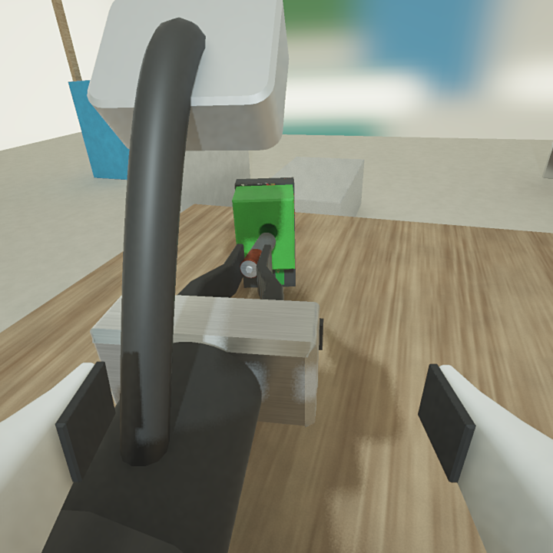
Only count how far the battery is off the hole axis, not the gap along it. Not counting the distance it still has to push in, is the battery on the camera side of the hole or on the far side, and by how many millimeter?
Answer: On the far side, 2.5 mm.

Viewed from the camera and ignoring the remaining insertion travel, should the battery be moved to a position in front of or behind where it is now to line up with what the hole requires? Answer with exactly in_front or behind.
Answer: in_front

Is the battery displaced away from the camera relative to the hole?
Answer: Yes

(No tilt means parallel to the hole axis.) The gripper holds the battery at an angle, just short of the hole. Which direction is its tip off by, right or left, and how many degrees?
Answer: Right, 13 degrees
